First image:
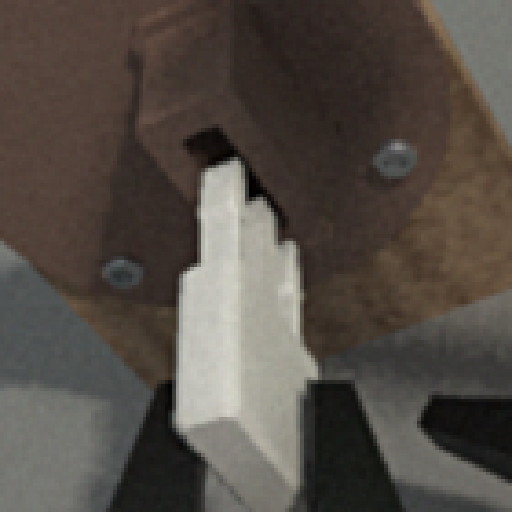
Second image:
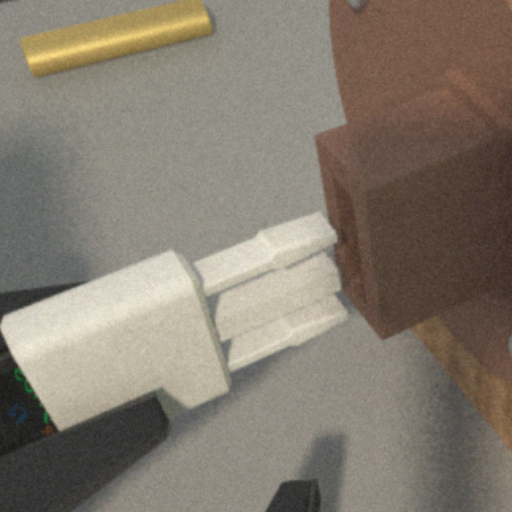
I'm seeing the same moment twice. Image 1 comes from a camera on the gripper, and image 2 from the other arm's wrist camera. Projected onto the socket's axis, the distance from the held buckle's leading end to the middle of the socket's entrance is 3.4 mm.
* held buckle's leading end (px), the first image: (251, 212)
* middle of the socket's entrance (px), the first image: (238, 185)
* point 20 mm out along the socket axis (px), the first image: (237, 293)
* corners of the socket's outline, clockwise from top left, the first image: (178, 141), (217, 123), (294, 227), (257, 242)
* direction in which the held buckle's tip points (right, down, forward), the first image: [-0.01, -0.72, 0.70]
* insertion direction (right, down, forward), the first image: [-0.01, -0.72, 0.70]
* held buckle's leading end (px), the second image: (334, 267)
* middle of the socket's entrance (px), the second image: (350, 244)
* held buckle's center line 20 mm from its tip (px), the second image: (205, 323)
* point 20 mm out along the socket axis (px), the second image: (222, 298)
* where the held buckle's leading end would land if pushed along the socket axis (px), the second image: (354, 259)
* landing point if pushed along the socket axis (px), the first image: (251, 194)
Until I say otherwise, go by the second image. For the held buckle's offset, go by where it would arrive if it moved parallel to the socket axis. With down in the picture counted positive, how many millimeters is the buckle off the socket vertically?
2.2 mm
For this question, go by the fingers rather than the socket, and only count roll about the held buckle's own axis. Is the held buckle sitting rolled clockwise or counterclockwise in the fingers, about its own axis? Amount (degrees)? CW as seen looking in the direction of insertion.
27° counterclockwise
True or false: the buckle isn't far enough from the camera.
False
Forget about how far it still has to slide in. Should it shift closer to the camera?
Yes
